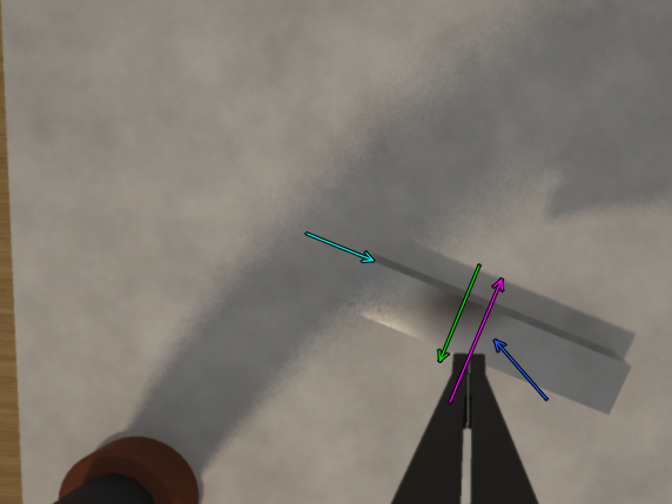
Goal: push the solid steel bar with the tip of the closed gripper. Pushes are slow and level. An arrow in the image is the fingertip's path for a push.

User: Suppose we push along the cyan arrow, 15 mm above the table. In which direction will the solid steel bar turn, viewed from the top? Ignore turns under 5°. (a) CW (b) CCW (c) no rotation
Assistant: c
